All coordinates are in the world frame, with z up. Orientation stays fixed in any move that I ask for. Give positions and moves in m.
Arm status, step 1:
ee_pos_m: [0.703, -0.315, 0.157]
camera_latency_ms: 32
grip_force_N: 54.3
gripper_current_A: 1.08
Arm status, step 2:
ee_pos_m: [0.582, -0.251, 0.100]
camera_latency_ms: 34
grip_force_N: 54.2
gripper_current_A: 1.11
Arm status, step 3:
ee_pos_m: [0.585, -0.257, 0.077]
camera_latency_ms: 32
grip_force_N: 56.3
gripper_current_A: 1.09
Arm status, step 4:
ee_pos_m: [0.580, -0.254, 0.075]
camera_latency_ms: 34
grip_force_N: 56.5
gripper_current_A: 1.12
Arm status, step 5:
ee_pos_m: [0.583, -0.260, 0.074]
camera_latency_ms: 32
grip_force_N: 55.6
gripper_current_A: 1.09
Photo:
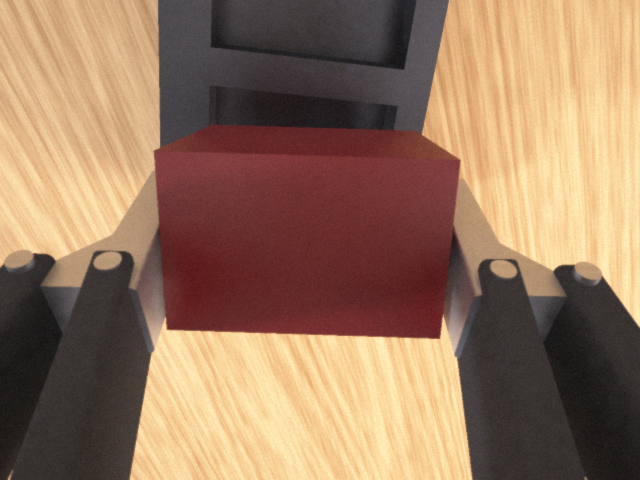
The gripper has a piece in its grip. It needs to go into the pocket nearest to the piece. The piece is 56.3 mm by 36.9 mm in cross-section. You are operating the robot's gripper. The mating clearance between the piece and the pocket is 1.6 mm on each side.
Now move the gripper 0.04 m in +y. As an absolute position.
[0.583, -0.220, 0.074]
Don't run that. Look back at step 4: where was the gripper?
[0.580, -0.254, 0.075]
